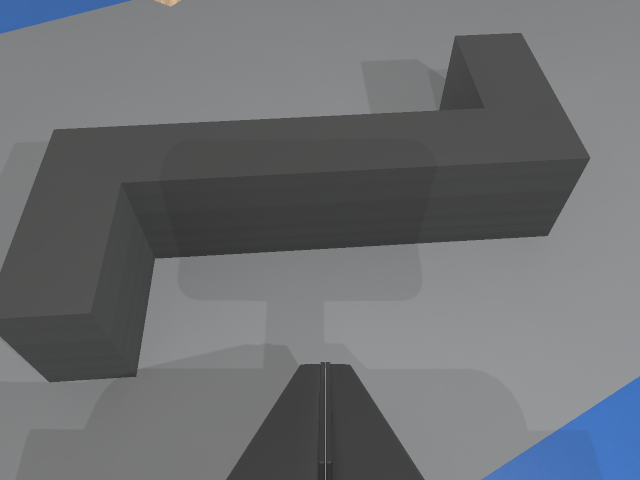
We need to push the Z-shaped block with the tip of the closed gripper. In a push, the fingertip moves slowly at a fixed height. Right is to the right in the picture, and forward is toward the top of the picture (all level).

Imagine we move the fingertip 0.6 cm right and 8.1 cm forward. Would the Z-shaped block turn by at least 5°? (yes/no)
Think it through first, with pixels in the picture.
The push goes from (325, 372) to (342, 132).
In the picture, it goes mostly up.
The center of mass is at (314, 185).
The push's line passes right of the center of mass.
Pushing up, right of the center of mass, turns it counterclockwise.
Answer: yes

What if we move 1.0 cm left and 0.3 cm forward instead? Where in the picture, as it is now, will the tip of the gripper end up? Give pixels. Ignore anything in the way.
(279, 360)
